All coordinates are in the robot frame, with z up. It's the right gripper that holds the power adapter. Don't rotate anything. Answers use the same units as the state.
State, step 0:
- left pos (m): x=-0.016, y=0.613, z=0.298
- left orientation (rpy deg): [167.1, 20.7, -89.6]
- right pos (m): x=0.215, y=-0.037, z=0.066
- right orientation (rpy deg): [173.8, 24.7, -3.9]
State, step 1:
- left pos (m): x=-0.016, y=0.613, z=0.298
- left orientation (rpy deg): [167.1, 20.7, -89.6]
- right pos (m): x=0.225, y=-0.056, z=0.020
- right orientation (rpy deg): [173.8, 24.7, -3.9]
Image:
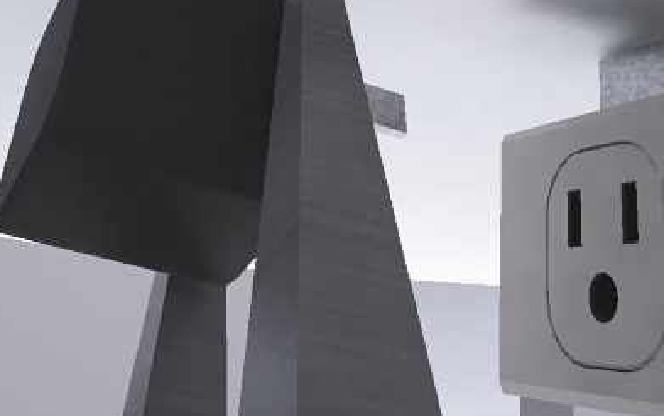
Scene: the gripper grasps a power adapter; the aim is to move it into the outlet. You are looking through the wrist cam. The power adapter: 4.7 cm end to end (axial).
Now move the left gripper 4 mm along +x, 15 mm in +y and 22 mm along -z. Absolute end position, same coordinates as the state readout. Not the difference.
x=-0.012, y=0.628, z=0.276
